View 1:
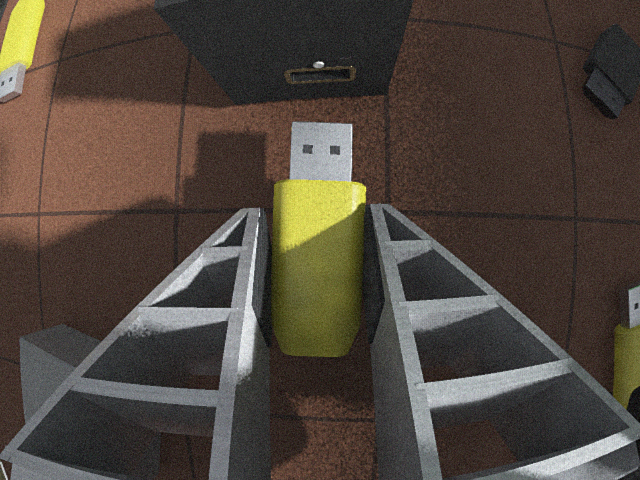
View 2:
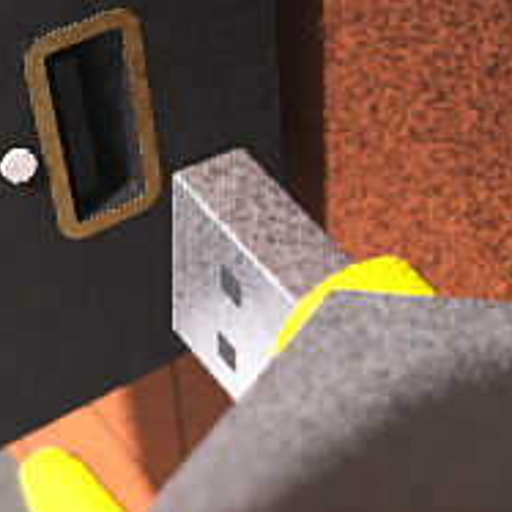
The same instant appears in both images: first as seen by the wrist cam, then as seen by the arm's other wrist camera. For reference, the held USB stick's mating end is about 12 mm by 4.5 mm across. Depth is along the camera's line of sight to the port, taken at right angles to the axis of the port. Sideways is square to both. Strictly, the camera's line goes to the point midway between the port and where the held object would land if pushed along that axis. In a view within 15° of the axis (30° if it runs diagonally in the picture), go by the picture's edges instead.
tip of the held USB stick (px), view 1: (322, 125)
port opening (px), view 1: (320, 75)
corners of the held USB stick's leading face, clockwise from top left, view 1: (291, 120), (352, 123), (350, 129), (293, 127)
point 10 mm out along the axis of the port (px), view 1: (322, 119)
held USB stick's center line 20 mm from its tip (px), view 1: (318, 223)
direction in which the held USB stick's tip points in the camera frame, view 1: [0.03, -1.00, -0.02]
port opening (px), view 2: (97, 129)
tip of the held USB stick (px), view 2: (204, 239)
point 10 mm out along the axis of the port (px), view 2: (191, 225)
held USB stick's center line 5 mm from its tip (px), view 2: (255, 296)
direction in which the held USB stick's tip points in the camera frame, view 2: [-0.64, -0.69, 0.34]
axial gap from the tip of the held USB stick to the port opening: 1.13 cm
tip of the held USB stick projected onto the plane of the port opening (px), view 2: (97, 130)
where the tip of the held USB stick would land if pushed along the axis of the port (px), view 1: (320, 75)
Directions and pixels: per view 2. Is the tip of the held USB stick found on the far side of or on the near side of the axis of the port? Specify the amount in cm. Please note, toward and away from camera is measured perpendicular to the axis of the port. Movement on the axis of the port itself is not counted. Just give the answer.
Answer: 0.00 cm
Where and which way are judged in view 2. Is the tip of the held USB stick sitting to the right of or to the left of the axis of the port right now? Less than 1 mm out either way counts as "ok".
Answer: ok
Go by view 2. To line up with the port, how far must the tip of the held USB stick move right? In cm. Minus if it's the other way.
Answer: 0.00
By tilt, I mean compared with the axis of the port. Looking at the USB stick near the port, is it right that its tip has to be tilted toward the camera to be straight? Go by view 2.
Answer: No
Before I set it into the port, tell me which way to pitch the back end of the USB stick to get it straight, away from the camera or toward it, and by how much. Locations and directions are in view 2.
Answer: Toward the camera by 4°
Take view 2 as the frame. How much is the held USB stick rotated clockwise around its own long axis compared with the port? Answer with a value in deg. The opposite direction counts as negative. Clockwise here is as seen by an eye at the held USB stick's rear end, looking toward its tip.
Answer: 4
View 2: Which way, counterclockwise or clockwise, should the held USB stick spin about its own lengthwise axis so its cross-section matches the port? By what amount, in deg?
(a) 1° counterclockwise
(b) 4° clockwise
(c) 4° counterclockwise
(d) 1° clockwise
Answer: c
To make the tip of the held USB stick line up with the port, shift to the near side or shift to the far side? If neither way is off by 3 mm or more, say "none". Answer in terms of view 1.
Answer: none
